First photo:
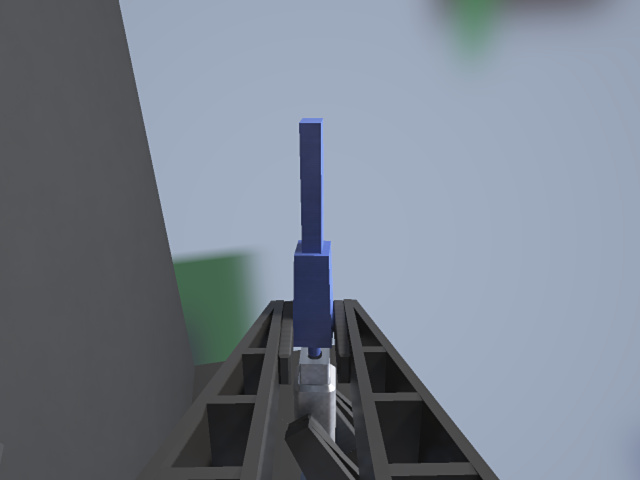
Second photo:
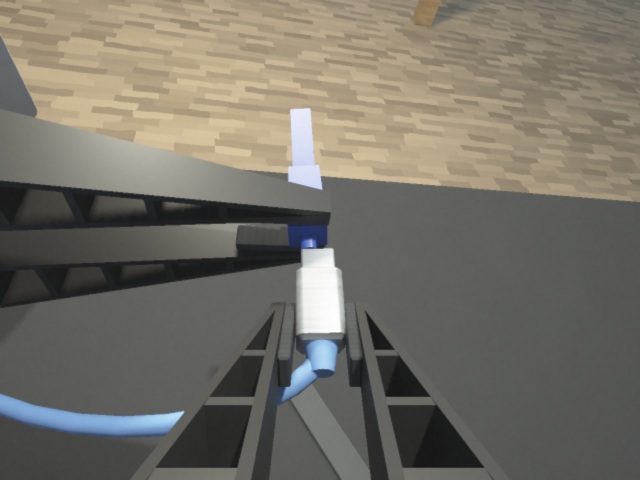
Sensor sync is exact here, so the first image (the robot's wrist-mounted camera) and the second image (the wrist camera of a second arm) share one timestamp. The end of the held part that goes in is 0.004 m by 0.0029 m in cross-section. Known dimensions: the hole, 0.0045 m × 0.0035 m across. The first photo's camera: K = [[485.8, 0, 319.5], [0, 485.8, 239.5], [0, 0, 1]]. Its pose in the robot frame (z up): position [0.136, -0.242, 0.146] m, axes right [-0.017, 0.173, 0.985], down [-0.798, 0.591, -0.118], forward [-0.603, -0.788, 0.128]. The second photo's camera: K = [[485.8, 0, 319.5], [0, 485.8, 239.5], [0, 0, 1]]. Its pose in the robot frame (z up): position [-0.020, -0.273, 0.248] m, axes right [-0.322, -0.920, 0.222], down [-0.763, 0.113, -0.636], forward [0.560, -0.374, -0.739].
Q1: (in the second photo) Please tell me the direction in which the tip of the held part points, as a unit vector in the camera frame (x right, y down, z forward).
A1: [0.06, 0.80, -0.60]
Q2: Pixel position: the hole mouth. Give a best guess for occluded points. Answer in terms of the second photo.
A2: (317, 256)
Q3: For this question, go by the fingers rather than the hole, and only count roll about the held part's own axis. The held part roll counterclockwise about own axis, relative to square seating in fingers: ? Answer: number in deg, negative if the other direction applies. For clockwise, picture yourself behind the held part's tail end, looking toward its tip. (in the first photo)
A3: -5
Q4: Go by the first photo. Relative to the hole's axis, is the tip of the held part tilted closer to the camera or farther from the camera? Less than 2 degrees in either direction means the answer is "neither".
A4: neither
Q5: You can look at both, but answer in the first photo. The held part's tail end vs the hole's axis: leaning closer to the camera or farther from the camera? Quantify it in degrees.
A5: 1 degree closer
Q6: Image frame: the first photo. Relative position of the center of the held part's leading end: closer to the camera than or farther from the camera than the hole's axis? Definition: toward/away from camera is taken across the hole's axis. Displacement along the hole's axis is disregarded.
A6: Closer
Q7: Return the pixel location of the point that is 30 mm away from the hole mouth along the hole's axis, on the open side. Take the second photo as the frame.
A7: (313, 170)
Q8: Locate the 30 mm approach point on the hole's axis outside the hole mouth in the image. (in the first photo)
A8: (313, 235)
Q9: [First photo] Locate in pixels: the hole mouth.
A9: (314, 354)
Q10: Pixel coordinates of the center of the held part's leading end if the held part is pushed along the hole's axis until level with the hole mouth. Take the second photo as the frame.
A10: (308, 257)
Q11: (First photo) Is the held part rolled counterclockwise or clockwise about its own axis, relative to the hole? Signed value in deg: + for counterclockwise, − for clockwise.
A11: -2
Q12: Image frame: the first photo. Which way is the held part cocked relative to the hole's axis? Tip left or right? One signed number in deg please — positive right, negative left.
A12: 0
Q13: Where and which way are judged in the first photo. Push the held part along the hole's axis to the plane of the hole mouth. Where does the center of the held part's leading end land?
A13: (314, 359)
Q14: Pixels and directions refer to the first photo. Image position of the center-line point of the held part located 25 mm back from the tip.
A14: (313, 253)
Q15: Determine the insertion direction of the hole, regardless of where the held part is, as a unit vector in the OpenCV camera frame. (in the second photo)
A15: [0.04, 0.80, -0.60]
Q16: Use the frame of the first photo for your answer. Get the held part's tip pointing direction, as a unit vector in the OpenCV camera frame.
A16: [0.01, 0.93, 0.37]
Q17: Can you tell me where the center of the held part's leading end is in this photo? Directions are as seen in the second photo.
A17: (308, 250)
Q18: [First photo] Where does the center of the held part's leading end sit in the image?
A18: (314, 351)
